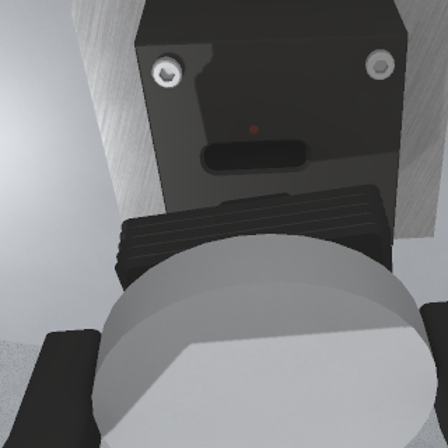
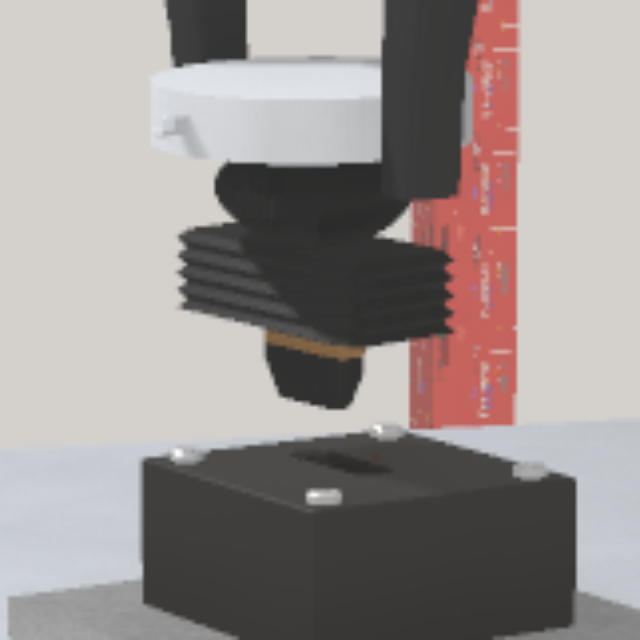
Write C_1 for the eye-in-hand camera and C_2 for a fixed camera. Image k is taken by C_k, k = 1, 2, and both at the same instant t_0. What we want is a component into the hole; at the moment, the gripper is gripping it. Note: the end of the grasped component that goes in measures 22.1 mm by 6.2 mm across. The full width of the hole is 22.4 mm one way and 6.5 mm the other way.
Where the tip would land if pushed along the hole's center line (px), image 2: [314, 464]
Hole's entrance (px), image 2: [341, 462]
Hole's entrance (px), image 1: [256, 157]
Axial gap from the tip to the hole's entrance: 10.8 mm
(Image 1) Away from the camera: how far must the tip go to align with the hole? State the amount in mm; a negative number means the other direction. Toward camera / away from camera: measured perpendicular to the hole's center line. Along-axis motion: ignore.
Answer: -5.1
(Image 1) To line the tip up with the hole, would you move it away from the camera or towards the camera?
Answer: Towards
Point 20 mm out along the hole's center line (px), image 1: [257, 209]
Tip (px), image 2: [314, 400]
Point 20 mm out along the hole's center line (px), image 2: [341, 344]
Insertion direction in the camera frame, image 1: [-0.09, -0.68, 0.73]
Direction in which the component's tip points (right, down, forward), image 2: [0.01, 0.99, 0.16]
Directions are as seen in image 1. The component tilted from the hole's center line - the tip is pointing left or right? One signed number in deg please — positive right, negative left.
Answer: -1
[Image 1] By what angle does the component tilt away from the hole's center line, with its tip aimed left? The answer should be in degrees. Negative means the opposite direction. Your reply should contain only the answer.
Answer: +1
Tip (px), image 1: [256, 205]
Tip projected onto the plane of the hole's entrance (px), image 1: [255, 178]
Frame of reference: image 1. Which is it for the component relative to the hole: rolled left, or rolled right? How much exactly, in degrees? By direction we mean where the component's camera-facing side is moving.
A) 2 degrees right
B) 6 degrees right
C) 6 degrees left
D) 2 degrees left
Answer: C
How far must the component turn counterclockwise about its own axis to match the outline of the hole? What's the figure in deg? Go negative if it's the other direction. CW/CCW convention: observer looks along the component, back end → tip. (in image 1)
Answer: -6
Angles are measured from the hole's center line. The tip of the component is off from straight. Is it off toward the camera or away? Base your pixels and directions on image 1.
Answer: toward
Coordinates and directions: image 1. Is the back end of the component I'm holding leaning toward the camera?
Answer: No.
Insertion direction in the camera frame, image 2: [0.00, 0.99, 0.12]
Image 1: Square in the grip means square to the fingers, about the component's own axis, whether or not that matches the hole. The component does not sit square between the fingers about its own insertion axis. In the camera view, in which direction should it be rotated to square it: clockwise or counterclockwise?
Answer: Clockwise
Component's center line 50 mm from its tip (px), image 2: [311, 103]
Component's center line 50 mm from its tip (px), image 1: [268, 387]
